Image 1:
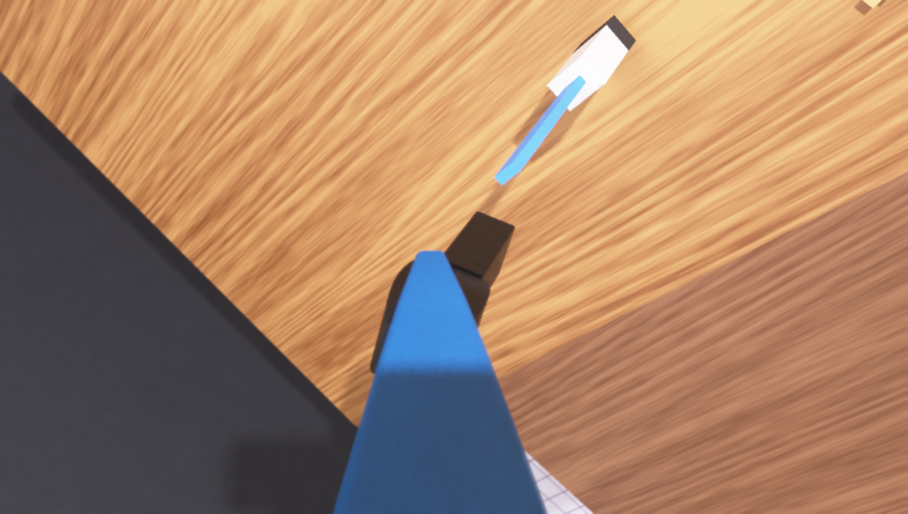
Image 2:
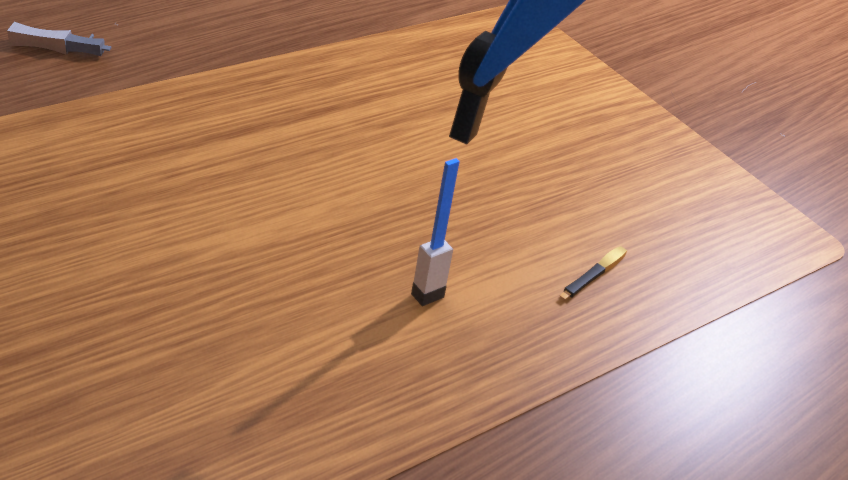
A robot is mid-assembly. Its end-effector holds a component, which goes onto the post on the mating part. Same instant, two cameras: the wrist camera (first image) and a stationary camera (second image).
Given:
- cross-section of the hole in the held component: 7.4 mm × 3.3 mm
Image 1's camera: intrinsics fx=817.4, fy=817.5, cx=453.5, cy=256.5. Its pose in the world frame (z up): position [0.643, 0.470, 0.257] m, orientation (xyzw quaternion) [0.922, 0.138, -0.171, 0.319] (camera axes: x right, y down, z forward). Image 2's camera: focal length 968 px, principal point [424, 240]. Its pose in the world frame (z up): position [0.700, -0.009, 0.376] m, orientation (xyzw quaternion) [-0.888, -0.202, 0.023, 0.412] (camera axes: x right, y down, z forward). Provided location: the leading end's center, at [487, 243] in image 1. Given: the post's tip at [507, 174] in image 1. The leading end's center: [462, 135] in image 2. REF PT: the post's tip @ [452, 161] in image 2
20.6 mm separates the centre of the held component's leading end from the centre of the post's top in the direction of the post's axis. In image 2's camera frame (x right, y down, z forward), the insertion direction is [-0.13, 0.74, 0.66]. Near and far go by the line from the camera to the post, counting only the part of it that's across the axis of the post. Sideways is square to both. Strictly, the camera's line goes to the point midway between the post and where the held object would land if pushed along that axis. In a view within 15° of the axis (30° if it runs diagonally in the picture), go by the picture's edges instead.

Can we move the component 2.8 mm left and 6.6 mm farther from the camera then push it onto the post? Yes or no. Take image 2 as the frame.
No. Swing the component's rear end 5° left and 8° closer to the camera, pivoting on its leading end. Twist it 30° clockwise, as seen from its rear end. Then make that move, and push it straight on.
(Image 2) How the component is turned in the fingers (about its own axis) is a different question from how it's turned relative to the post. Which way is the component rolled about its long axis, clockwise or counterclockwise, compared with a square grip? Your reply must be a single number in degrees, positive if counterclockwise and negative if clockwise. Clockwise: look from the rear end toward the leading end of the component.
-15
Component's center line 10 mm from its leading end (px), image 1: [474, 262]
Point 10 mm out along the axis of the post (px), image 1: [491, 193]
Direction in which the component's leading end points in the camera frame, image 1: [0.32, -0.43, 0.84]
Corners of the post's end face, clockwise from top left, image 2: [445, 161], [456, 158], [459, 161], [448, 165]
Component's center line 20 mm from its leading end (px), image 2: [474, 98]
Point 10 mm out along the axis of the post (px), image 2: [455, 145]
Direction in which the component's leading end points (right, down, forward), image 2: [-0.24, 0.80, 0.55]
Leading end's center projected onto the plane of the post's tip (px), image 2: [456, 170]
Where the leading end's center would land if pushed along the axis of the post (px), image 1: [518, 199]
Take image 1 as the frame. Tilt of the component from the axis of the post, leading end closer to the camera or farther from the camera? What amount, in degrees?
10° farther
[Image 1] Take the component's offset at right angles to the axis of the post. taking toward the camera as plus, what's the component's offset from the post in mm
-3.9 mm
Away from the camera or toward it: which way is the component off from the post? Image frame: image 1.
away
